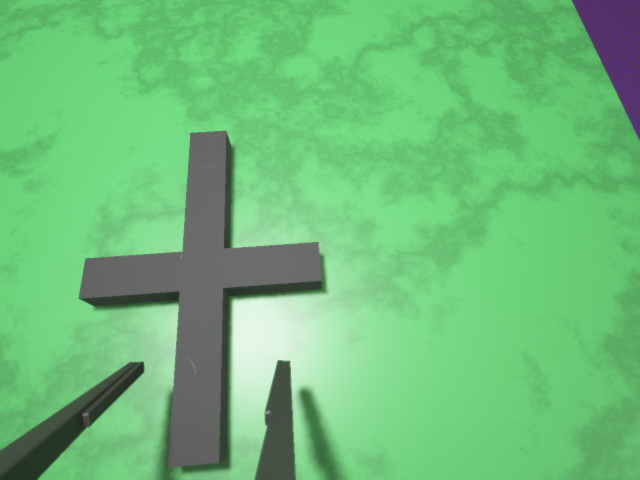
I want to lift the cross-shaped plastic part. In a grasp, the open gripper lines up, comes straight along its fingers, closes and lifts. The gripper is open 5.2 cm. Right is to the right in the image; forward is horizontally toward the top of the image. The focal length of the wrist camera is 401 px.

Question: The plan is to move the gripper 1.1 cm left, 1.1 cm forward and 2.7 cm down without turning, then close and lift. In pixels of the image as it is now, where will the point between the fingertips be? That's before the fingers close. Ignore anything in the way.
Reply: (204, 348)

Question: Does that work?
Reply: Yes.

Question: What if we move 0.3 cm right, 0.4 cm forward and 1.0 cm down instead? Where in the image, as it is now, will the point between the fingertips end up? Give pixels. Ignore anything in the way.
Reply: (225, 359)

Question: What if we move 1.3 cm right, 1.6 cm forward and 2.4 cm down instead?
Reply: (255, 336)
